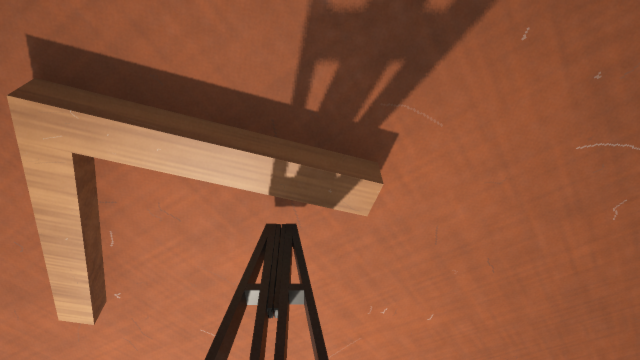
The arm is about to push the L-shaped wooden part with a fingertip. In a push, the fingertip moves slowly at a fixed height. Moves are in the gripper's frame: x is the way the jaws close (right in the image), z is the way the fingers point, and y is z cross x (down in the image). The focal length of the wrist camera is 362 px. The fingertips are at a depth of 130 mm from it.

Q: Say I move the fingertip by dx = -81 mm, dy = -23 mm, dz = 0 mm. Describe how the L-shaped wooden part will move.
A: It slides along with almost no turn.
